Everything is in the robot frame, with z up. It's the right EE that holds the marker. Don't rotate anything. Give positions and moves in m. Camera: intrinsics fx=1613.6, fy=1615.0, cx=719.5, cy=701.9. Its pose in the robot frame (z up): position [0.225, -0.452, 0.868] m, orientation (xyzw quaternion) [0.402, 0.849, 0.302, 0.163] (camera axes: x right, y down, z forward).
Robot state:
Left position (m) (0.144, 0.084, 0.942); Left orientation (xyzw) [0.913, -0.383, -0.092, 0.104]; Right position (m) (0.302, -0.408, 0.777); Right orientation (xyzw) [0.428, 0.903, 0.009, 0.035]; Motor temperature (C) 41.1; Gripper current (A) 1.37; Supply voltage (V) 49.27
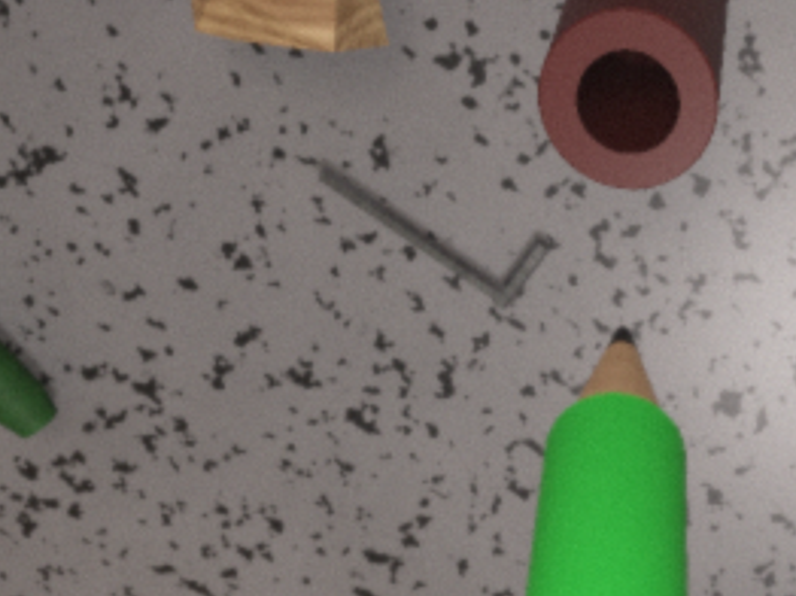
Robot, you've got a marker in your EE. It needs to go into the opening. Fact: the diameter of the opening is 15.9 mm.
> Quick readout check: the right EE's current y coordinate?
-0.408 m

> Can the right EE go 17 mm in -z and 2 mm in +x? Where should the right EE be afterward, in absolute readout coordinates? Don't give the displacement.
(0.304, -0.408, 0.760)

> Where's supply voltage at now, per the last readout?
49.27 V

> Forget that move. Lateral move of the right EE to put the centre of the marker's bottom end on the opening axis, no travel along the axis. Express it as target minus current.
(-0.002, -0.007, 0.000)
